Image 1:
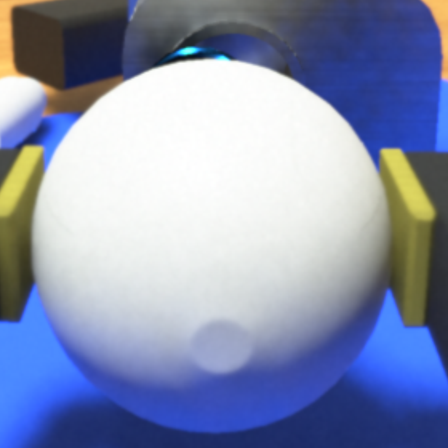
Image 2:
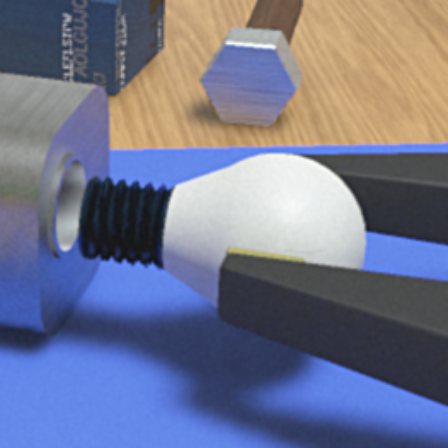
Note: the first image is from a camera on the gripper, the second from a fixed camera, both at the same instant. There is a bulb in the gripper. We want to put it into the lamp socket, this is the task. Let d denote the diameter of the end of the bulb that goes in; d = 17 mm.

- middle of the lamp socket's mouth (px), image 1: [232, 94]
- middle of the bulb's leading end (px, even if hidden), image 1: [198, 102]
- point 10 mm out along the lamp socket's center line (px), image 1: [233, 118]
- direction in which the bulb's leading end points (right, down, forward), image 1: [-0.02, -0.27, 0.96]
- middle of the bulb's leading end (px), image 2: [88, 216]
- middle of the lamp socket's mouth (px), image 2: [71, 205]
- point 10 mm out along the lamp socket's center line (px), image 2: [119, 212]
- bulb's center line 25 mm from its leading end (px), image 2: [213, 234]
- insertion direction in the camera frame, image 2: [-0.96, -0.16, 0.22]
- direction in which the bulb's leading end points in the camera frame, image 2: [-0.97, -0.15, 0.17]
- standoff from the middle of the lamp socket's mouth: 5.1 mm
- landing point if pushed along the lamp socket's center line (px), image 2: [63, 213]
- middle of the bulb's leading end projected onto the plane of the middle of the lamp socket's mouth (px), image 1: [199, 90]
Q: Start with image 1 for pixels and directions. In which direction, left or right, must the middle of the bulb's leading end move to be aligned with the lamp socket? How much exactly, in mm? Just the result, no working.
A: 4.8 mm right
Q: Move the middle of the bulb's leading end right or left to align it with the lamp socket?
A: right
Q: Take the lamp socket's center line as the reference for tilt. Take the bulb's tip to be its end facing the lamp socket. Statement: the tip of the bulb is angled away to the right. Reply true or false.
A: false
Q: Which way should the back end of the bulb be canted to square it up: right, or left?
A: It should be canted left.
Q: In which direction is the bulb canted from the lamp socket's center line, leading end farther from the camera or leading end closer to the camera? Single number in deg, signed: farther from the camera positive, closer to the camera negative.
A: -1
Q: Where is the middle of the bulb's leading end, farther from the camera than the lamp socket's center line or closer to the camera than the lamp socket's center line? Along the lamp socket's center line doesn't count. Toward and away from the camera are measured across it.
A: closer
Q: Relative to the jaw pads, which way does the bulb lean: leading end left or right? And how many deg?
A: 3 degrees left
